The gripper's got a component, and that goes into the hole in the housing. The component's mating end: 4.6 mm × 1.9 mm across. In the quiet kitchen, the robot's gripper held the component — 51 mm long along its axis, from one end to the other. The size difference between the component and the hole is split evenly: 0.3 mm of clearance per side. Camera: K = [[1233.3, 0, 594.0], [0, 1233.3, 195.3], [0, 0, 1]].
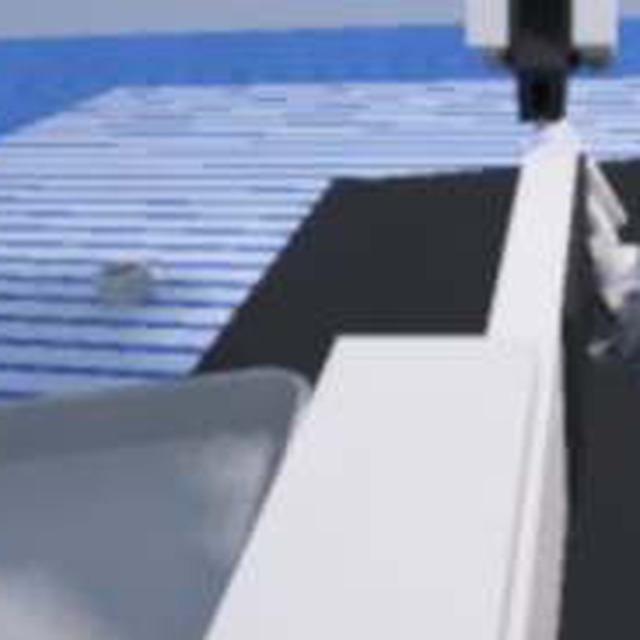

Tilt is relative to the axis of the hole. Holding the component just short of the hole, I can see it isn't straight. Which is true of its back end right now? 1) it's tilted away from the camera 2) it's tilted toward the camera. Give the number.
2
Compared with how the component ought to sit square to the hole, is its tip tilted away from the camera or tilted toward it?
Away from the camera
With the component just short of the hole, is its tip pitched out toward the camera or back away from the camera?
Back away from the camera
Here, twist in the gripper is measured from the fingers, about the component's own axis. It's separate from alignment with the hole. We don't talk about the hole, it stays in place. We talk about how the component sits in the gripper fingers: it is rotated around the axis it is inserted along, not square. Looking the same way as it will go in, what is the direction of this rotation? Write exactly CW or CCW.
CCW
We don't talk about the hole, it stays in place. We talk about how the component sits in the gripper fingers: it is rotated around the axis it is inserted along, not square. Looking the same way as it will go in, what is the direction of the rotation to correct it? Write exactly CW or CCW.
CW
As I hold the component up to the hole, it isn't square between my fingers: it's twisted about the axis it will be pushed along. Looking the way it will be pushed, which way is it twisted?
Counterclockwise
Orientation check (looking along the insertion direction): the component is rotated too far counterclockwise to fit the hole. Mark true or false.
True
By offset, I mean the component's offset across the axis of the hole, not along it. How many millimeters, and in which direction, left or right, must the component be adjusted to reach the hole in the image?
1 mm, left
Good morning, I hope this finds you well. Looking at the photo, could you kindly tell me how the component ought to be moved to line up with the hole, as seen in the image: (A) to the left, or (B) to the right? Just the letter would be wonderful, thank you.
A
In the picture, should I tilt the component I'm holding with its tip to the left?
No
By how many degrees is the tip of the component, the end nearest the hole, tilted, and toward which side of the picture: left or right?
17.1° to the left
